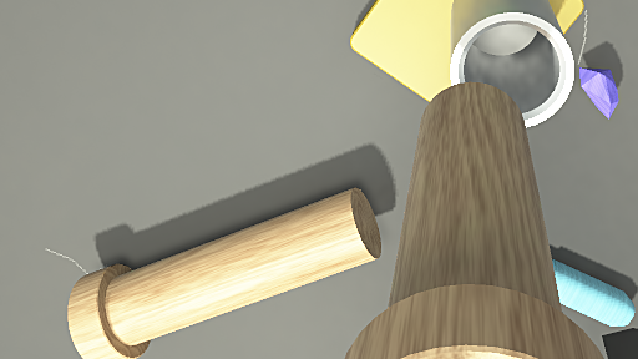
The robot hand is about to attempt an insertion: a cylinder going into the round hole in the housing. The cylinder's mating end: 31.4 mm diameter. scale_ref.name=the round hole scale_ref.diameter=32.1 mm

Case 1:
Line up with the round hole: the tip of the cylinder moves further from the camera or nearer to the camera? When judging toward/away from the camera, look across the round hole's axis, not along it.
nearer
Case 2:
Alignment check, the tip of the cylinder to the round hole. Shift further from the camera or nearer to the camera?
nearer
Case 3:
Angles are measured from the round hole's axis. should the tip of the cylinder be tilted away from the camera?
no
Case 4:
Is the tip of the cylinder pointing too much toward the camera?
No
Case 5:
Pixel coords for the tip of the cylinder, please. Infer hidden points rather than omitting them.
(472, 132)
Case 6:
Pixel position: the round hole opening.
(511, 71)
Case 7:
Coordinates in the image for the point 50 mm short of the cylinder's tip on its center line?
(473, 206)
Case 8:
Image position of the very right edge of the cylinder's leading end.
(525, 127)
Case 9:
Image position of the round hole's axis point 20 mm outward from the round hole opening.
(516, 93)
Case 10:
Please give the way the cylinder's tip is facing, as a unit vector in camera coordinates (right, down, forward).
[0.09, -0.19, 0.98]
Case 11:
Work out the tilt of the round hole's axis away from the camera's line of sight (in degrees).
20 degrees
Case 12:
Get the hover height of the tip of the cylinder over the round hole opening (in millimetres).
33.5 mm
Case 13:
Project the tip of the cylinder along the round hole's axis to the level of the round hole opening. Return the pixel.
(470, 92)
